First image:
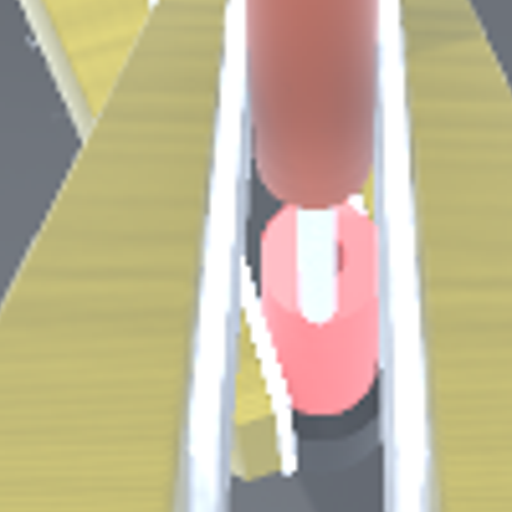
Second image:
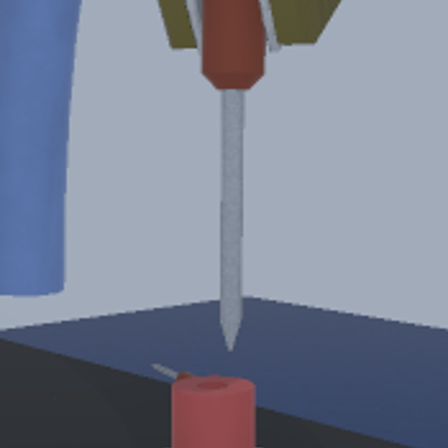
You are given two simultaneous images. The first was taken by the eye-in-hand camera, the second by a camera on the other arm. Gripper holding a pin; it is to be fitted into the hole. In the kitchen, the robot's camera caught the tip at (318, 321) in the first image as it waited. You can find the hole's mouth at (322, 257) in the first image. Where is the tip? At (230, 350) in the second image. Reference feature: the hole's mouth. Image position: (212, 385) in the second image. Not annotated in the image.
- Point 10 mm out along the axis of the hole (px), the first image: (323, 204)
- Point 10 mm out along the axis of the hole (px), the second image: (212, 293)
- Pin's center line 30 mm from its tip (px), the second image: (233, 80)
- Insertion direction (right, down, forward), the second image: [0.01, 1.00, 0.09]
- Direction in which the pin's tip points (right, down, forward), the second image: [-0.01, 1.00, 0.08]
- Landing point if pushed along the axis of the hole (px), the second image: (230, 374)
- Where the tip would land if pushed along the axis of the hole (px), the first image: (318, 335)
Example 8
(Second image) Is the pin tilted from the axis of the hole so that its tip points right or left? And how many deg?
Left, 0.9°
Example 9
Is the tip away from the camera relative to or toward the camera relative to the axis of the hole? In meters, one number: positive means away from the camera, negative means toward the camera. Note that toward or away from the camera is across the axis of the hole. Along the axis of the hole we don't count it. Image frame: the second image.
0.0051
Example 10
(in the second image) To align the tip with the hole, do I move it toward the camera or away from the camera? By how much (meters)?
Toward, 0.0051 m
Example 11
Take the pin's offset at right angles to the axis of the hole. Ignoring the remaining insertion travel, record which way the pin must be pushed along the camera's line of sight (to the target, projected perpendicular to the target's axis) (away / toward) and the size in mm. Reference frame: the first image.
Away, 5.4 mm
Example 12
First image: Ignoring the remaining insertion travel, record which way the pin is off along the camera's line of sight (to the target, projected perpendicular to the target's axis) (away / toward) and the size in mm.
Toward, 5.4 mm
